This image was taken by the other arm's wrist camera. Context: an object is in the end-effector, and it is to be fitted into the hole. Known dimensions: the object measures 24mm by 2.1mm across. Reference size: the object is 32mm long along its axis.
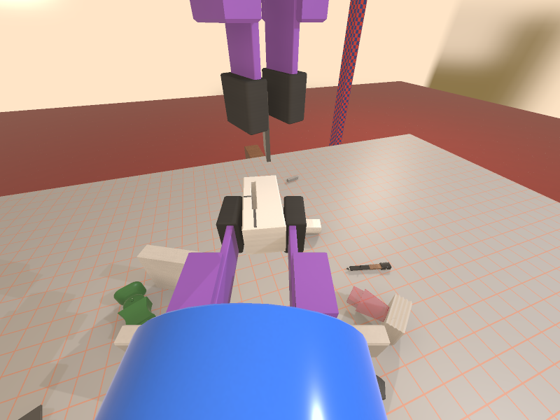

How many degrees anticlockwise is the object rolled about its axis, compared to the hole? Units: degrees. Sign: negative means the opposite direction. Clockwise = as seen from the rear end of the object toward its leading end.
0.6

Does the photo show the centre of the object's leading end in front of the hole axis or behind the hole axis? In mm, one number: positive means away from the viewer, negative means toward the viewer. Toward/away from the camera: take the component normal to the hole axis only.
20

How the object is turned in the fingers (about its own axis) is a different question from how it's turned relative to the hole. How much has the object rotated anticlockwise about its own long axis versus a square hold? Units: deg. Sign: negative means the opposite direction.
-29.8
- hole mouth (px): (253, 194)
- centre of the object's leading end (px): (266, 153)
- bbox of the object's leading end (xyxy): [263, 145, 270, 162]
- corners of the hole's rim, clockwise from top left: (250, 181), (255, 181), (256, 208), (251, 209)
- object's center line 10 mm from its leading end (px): (265, 135)
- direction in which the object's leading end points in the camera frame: [0.02, 0.81, 0.59]
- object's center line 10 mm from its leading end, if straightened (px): (266, 135)
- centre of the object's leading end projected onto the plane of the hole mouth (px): (267, 173)
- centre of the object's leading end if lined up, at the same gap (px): (251, 172)
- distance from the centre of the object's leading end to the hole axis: 22 mm
